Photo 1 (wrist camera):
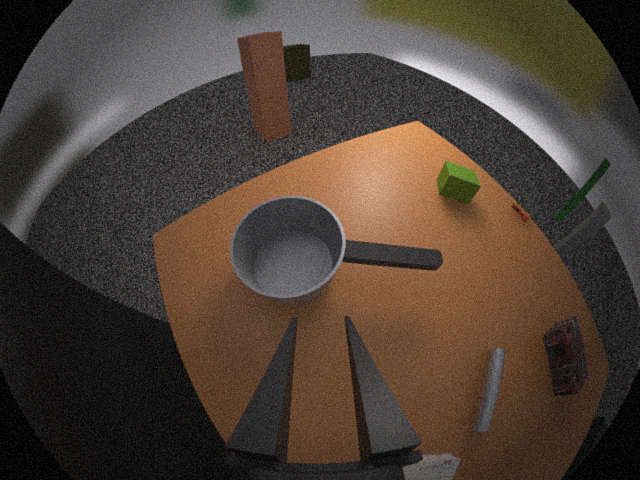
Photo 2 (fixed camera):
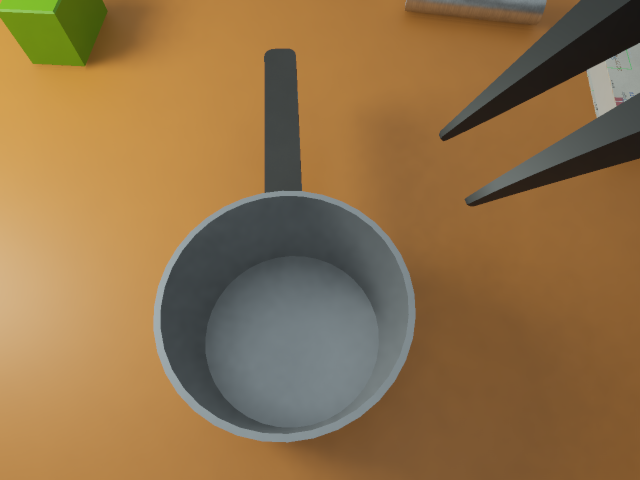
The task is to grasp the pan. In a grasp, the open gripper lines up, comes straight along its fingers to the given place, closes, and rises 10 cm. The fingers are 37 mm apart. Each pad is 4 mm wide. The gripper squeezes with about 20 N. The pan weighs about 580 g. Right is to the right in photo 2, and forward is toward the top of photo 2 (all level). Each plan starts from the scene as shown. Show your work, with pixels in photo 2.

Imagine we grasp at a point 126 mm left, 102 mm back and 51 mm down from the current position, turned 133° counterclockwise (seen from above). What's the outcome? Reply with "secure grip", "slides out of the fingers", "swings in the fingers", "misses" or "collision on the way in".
Open fingertips: [174, 430] and [224, 367]
Their height above the table: 55 mm
Way in: clear.
The fingers overlap it by 25 mm from their tips.
Width at the pads: 11 mm
Once gripped, the pads press on it about 15° from head-on.
Weight: about 580 g
Center of mass: [289, 312]
That's more twist than the pads can resist.
Answer: swings in the fingers

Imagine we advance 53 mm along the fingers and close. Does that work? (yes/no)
Open fingertips: [360, 189] and [376, 246]
Their height above the table: 72 mm
Way in: clear.
Between the pads: nothing. They close 1 mm to the side of it.
Answer: no
